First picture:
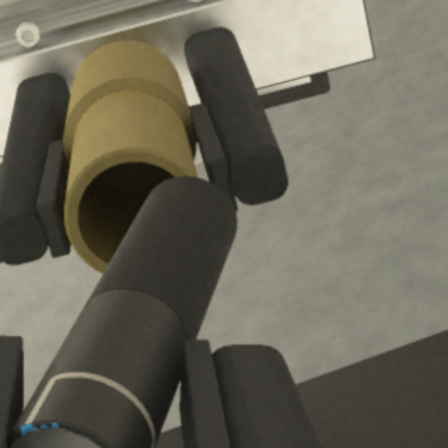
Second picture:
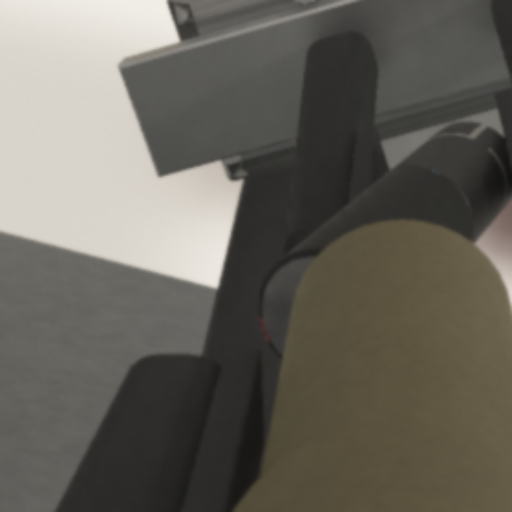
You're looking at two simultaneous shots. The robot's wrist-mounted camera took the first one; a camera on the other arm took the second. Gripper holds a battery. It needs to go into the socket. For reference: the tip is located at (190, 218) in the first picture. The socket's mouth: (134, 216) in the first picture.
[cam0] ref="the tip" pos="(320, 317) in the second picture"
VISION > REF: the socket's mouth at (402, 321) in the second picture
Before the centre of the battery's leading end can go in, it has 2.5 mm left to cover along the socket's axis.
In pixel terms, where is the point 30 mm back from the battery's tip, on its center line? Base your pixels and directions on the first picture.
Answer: (116, 373)
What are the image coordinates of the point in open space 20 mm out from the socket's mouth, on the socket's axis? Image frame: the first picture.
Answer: (139, 286)
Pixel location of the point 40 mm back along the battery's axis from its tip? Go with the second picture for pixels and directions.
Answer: (461, 179)
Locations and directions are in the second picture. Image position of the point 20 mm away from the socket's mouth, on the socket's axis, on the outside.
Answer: (402, 222)
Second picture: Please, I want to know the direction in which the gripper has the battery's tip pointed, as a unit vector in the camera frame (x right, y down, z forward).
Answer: [-0.30, 0.23, -0.93]
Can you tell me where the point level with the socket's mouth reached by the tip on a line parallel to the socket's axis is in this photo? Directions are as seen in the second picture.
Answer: (318, 332)
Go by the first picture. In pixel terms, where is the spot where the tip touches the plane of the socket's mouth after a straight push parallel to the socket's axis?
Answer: (189, 210)
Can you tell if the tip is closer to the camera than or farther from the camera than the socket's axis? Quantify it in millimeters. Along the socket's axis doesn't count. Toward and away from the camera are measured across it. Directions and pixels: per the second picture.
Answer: farther, 1.3 mm
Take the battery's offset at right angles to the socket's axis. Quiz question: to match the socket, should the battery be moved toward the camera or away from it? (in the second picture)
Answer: Toward it
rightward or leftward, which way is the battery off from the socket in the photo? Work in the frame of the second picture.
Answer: leftward
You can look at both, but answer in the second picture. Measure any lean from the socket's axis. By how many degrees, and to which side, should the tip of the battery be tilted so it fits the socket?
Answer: 18° to the right
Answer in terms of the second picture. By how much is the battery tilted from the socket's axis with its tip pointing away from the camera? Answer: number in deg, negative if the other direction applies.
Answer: -2
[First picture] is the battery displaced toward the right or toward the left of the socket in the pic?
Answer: toward the right
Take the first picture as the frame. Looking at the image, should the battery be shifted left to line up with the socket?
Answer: Yes
